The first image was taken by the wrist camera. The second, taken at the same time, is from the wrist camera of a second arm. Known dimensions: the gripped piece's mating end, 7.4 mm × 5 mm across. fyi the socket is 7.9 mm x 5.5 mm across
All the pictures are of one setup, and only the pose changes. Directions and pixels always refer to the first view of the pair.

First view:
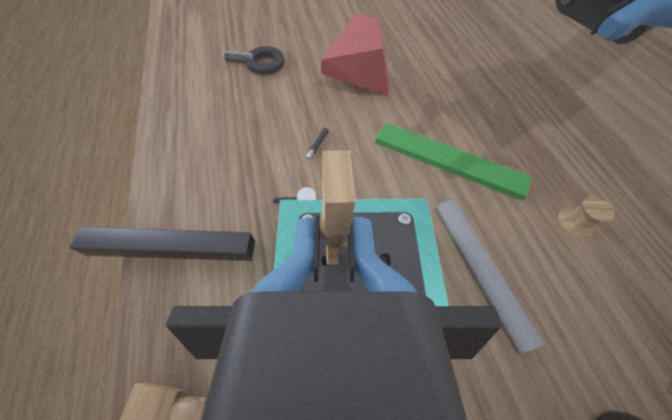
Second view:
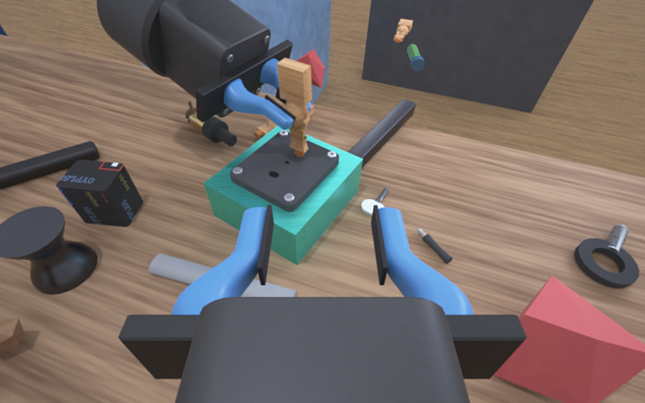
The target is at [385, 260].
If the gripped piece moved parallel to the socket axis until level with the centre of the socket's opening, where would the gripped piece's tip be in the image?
[331, 256]

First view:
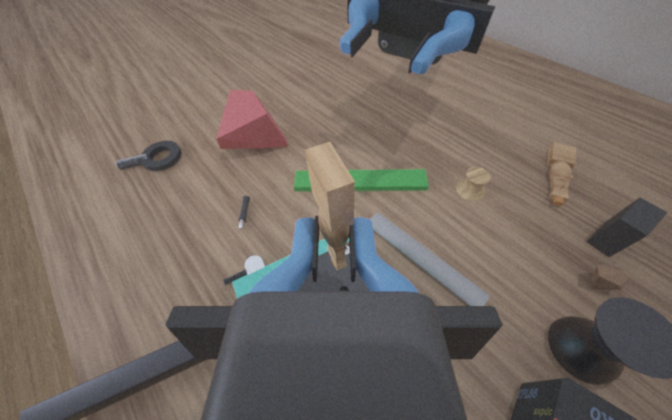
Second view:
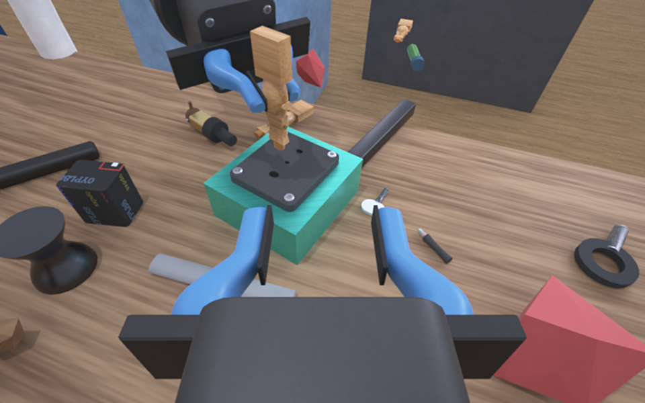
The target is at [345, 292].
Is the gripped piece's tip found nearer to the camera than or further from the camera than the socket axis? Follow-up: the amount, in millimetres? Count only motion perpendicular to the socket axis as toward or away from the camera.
further, 7 mm
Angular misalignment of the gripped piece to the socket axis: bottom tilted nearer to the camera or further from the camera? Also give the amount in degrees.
0°
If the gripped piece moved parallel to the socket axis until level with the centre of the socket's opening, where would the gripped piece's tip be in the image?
[339, 281]

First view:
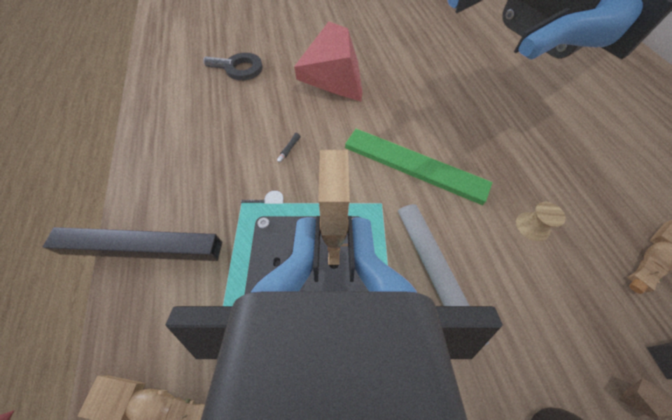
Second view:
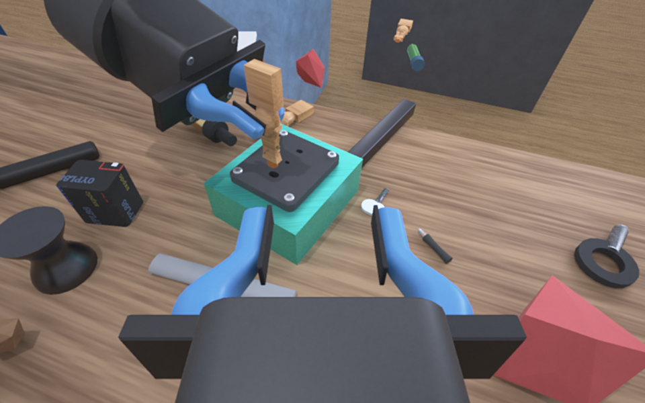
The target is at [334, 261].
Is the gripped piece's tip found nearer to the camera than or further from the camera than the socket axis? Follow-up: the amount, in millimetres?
0 mm
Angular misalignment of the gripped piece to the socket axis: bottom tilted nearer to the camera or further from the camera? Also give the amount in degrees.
0°
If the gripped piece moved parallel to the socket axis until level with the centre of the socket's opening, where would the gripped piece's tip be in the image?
[334, 261]
